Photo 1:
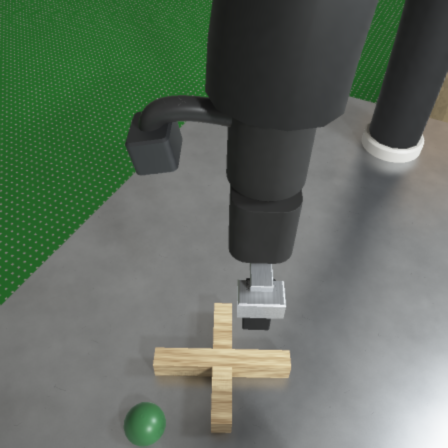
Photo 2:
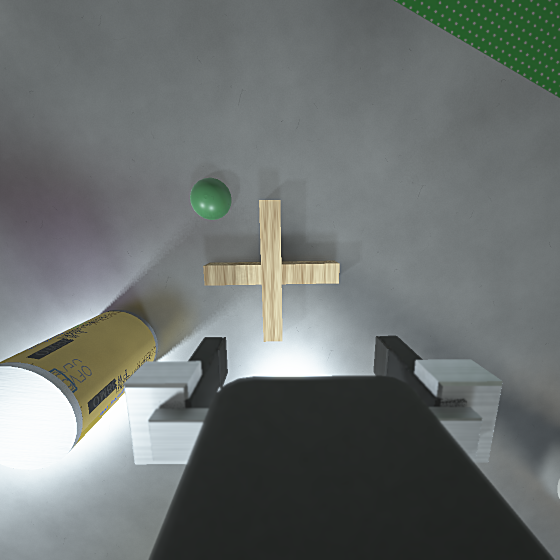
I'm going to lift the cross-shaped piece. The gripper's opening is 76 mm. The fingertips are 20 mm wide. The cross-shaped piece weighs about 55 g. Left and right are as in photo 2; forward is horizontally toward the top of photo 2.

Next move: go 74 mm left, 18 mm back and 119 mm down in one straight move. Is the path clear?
No
